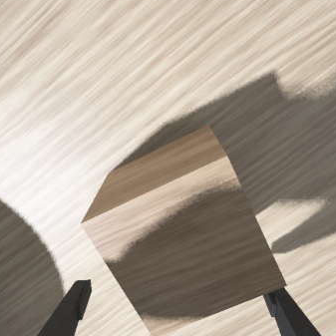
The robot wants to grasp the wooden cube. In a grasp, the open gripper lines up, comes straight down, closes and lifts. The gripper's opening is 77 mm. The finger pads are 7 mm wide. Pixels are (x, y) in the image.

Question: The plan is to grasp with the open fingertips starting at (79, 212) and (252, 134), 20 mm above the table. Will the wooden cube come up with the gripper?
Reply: Yes.
